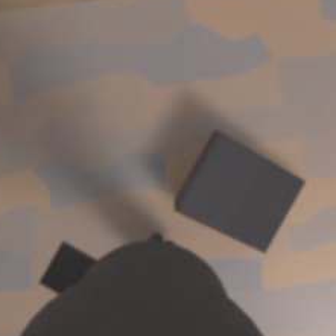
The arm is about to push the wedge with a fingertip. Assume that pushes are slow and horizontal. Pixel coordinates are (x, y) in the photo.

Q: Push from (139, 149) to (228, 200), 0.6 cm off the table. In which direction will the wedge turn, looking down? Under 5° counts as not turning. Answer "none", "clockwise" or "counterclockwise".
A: counterclockwise
